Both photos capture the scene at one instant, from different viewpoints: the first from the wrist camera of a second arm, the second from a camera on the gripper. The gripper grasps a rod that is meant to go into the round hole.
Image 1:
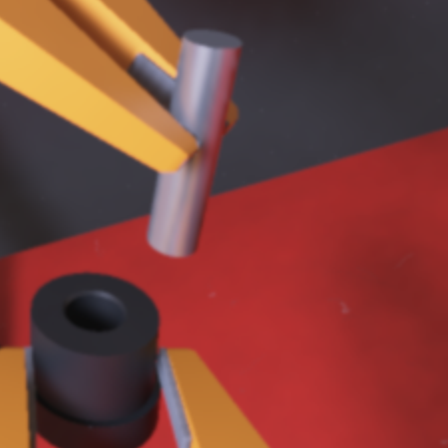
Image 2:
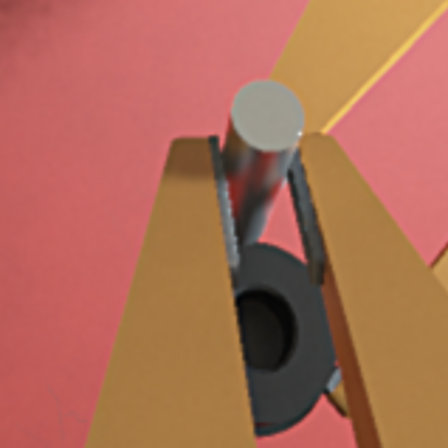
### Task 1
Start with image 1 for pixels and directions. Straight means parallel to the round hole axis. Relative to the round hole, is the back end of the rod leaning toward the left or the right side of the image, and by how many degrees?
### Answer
Toward the right side, 4.6 degrees
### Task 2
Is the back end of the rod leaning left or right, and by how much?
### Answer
Right, 4.6°
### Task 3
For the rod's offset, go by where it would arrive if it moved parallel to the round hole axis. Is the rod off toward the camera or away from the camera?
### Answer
toward the camera
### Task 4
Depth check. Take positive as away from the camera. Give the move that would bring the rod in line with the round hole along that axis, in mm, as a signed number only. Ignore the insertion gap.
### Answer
+3
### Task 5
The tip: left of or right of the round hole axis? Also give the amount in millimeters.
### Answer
14 mm right
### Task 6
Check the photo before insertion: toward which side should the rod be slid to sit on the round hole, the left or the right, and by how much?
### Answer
The left, 14 mm
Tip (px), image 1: [172, 240]
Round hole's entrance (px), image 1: [94, 310]
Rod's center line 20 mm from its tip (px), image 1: [190, 148]
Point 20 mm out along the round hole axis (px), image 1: [98, 226]
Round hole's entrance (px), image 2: [259, 327]
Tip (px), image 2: [238, 214]
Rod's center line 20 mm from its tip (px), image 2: [251, 170]
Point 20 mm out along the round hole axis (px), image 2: [273, 312]
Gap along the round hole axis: 20 mm
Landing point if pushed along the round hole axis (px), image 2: [227, 238]
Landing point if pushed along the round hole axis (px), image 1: [164, 329]
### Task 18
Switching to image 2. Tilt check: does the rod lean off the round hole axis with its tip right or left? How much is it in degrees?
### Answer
0.7° left
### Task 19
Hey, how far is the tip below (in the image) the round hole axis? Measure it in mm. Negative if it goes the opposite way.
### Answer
-14
